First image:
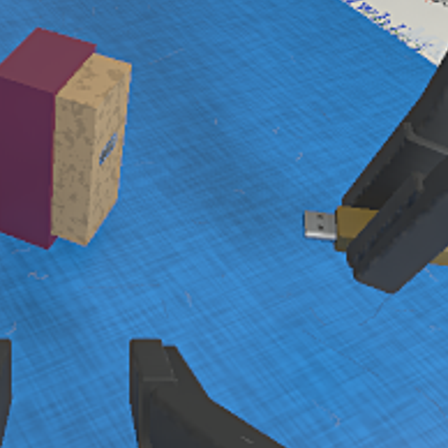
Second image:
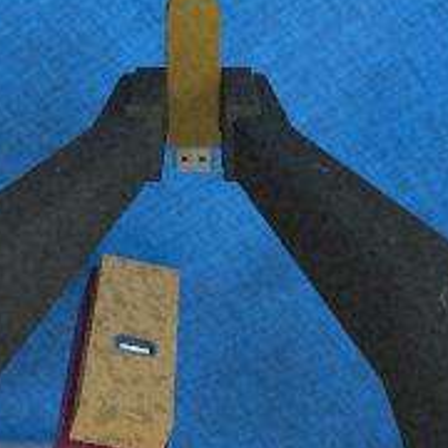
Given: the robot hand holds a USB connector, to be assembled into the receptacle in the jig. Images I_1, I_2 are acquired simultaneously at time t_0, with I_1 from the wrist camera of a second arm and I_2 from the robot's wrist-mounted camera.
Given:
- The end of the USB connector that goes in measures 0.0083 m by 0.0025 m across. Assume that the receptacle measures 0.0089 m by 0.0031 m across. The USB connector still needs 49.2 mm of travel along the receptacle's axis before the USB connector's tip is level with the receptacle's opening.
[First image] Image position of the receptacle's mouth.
[108, 148]

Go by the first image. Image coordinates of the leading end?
[304, 224]

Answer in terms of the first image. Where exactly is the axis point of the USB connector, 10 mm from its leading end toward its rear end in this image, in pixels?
[348, 229]

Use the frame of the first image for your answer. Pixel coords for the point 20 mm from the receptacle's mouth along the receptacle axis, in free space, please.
[185, 174]

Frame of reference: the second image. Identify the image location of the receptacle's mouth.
[135, 345]

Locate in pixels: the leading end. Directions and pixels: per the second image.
[193, 168]

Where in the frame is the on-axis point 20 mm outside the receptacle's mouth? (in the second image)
[158, 282]

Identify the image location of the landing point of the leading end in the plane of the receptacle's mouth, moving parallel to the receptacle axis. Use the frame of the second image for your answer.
[134, 332]

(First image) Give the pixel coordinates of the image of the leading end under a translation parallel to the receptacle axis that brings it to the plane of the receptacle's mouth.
[108, 158]

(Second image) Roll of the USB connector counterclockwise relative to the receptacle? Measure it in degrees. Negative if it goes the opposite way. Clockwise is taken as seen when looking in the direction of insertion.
1

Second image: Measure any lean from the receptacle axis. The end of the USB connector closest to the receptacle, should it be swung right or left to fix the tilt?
It should be swung left.

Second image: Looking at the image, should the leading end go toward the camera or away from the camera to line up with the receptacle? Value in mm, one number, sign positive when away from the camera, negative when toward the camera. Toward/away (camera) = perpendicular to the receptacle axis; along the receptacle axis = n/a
-3.2

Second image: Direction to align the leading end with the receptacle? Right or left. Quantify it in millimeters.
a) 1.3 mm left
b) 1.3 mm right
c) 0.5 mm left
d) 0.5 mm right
b

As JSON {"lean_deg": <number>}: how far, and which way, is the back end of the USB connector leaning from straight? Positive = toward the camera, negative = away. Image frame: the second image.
{"lean_deg": 5}

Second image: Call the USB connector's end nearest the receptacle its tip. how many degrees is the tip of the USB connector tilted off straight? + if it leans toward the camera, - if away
-5°
